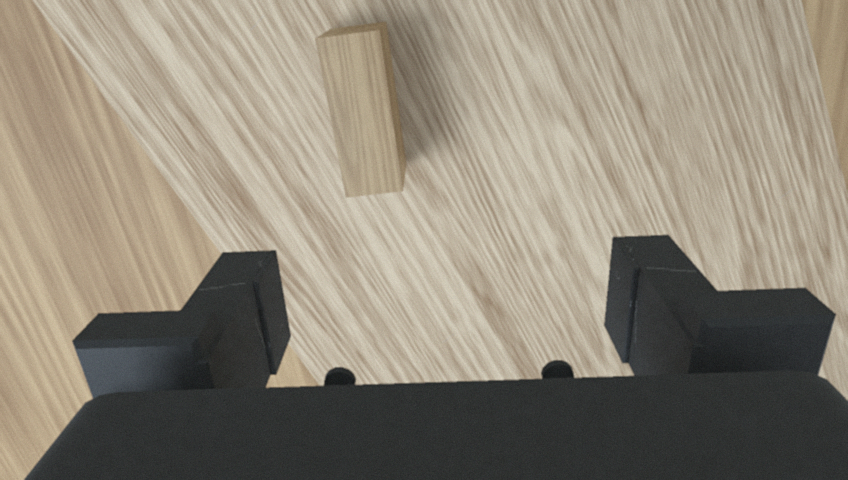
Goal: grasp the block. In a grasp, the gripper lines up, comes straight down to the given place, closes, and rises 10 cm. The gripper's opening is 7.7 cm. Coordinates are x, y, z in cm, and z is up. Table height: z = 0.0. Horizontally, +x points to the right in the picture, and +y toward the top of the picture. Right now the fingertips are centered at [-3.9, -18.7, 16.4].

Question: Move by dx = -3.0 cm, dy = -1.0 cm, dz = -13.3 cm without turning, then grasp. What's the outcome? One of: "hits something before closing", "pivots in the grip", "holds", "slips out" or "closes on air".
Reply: holds

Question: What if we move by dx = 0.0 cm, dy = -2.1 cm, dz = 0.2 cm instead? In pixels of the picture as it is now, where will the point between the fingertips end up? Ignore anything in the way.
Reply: [443, 368]

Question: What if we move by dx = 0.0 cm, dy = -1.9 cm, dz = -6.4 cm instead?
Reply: [440, 243]

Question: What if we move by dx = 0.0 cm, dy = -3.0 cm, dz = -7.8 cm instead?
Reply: [439, 255]

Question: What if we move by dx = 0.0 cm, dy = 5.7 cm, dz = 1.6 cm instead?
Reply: [451, 46]
